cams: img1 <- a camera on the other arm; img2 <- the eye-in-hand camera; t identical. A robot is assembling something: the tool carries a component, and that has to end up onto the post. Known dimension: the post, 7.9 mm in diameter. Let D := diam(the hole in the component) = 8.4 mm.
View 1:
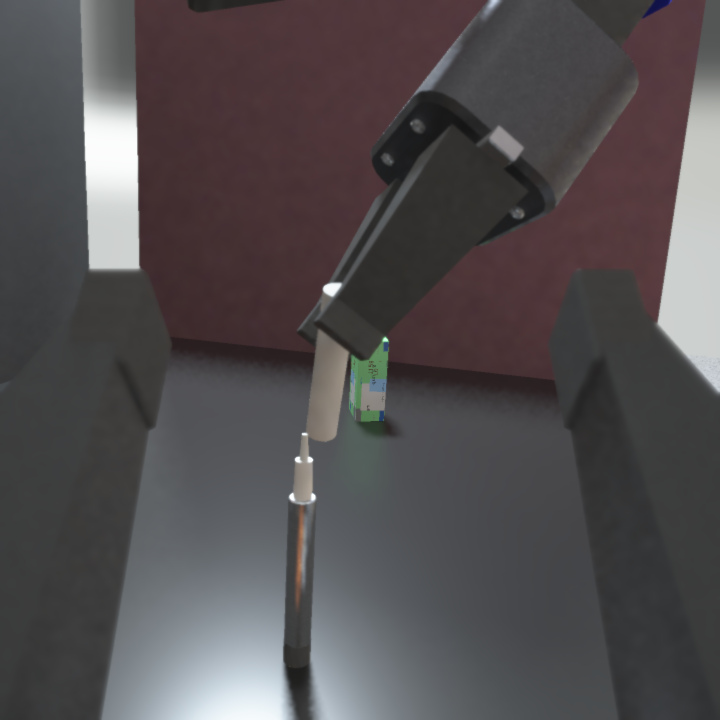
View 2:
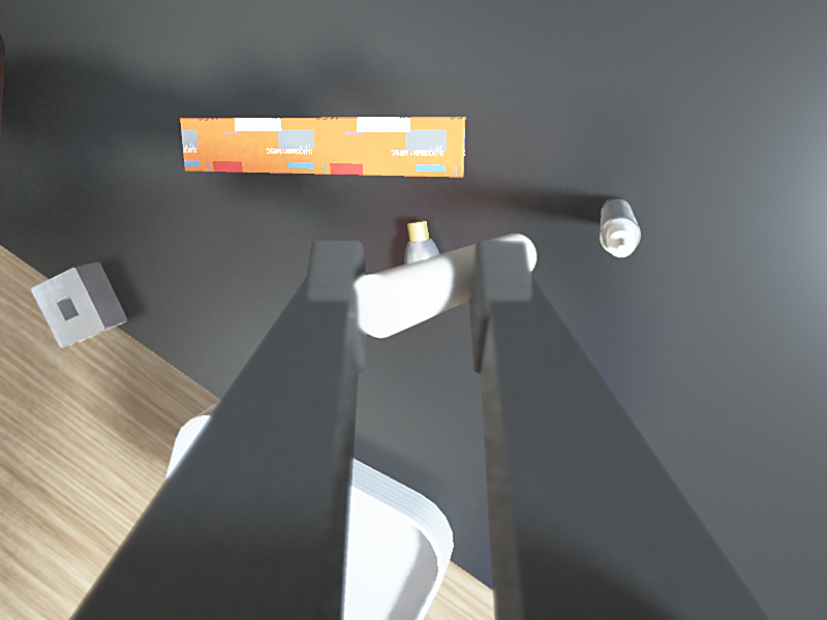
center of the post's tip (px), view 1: [304, 434]
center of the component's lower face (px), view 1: [321, 432]
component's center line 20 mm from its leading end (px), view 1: [327, 387]
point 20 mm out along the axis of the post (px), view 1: [306, 386]
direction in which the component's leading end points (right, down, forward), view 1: [-0.14, 0.86, 0.49]
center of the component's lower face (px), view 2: [515, 255]
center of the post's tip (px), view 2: [622, 250]
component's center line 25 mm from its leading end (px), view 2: [467, 273]
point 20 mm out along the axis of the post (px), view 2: [625, 264]
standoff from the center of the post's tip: 0.98 cm
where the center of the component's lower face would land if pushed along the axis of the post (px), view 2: [520, 249]
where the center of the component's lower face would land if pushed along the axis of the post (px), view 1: [320, 457]

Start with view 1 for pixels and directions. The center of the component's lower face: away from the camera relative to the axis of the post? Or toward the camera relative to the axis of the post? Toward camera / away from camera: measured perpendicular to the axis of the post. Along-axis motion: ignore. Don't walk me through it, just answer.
toward

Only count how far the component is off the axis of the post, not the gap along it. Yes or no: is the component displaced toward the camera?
Yes

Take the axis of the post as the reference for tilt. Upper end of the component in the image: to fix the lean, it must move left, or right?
left

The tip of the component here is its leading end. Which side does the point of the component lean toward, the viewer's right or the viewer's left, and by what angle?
The viewer's left, 4°

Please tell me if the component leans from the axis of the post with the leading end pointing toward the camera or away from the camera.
away

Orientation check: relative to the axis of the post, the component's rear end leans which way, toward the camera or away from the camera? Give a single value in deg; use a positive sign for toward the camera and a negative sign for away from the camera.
+17

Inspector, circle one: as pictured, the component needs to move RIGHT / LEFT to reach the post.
Left
